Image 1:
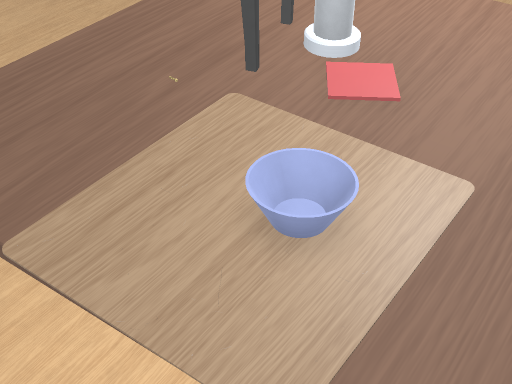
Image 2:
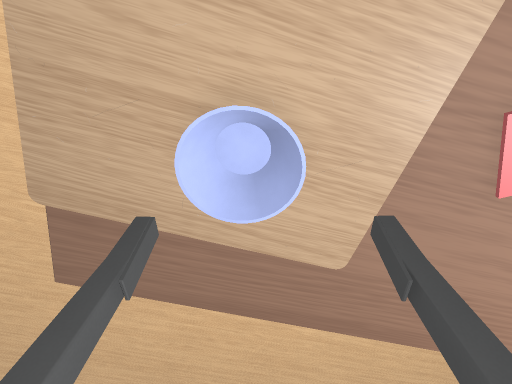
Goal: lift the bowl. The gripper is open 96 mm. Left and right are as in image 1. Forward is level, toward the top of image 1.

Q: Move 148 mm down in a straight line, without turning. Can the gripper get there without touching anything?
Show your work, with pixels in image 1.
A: Path of the gripper's tip: [270, 44] to [267, 167]
Height above the table: 192 mm to 43 mm
After 139 mm, a finger hits the bowl at [249, 186].
Answer: No.
